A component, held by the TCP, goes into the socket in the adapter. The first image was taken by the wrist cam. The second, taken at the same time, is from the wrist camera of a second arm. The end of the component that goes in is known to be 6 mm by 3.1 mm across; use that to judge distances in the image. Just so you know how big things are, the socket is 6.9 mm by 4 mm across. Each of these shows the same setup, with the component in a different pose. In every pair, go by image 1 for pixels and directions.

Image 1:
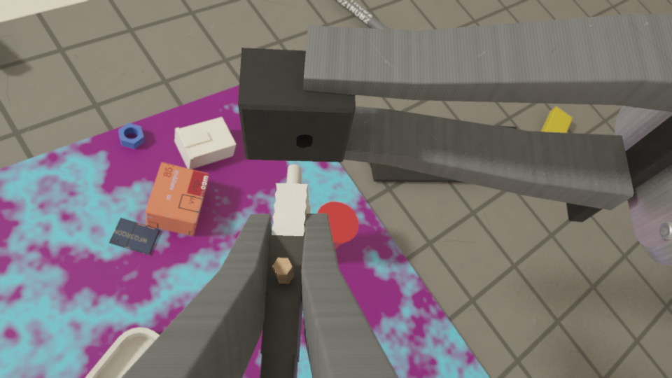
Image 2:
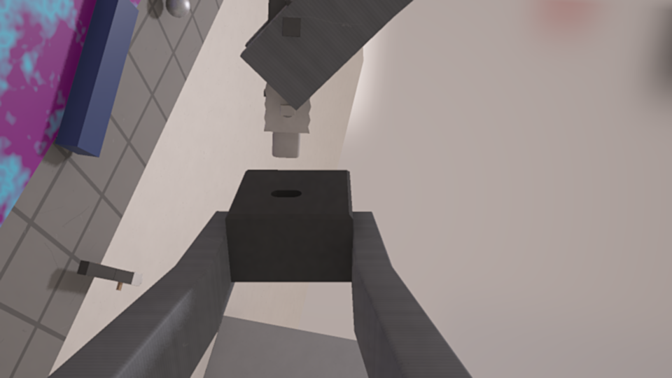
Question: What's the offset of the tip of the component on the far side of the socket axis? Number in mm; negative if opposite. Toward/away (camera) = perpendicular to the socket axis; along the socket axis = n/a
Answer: 0.0
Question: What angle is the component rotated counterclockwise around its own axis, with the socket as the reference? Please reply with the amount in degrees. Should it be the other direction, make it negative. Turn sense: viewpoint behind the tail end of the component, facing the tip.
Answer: 5
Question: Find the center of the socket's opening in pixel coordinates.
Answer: (304, 141)
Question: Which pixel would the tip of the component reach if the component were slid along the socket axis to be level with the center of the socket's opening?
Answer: (295, 141)
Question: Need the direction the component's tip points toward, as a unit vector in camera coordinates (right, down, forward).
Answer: [0.03, -0.89, 0.46]

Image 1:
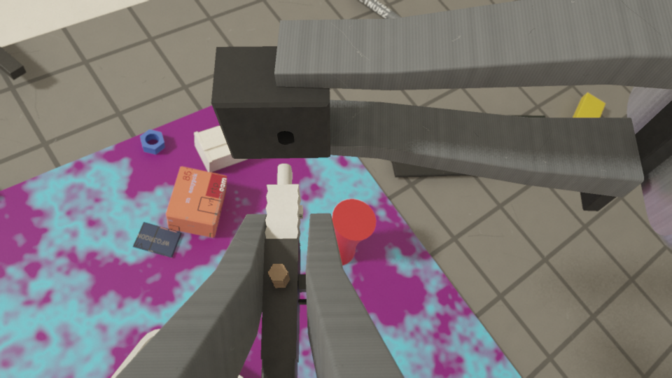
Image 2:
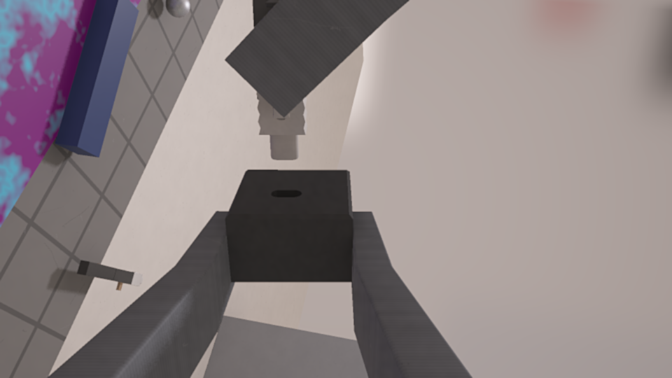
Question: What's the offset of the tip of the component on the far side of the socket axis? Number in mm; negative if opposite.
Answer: 0.0
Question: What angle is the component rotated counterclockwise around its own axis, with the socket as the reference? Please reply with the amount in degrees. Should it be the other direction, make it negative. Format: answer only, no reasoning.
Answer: 0
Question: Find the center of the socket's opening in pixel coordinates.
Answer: (285, 138)
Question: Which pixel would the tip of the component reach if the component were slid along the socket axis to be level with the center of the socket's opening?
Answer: (285, 138)
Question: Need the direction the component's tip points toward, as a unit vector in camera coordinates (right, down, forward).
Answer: [-0.02, -0.92, 0.39]
